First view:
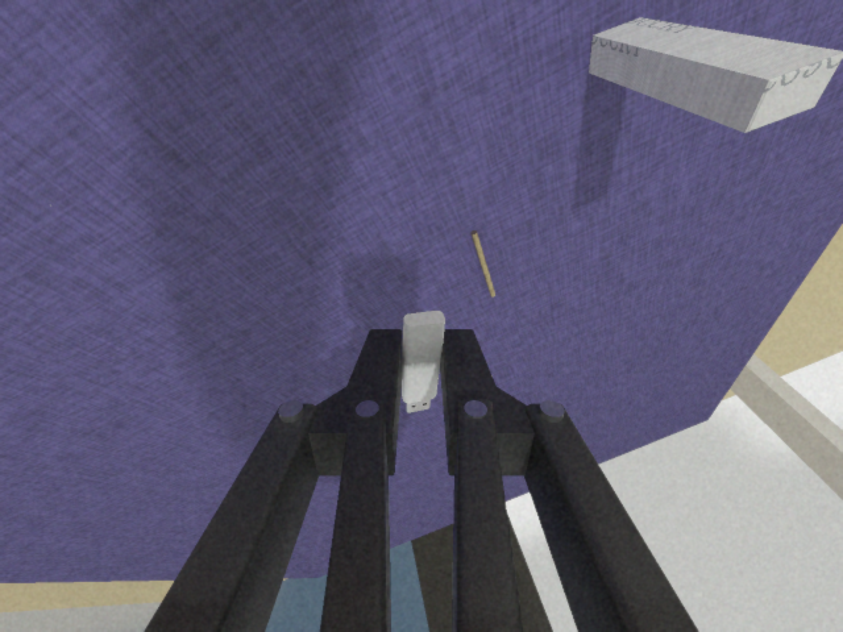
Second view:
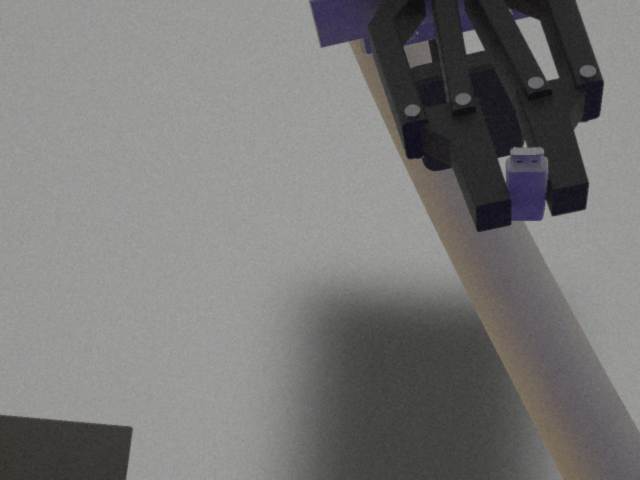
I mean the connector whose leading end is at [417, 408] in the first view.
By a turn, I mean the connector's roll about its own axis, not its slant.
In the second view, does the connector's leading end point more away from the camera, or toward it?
Toward
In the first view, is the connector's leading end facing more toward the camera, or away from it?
Away
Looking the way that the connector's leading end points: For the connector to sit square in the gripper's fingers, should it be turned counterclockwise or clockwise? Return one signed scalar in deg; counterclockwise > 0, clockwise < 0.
-15
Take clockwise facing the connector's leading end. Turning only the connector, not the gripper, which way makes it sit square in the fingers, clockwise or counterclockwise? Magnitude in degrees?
15 degrees counterclockwise
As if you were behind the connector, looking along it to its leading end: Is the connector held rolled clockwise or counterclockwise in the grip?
Counterclockwise
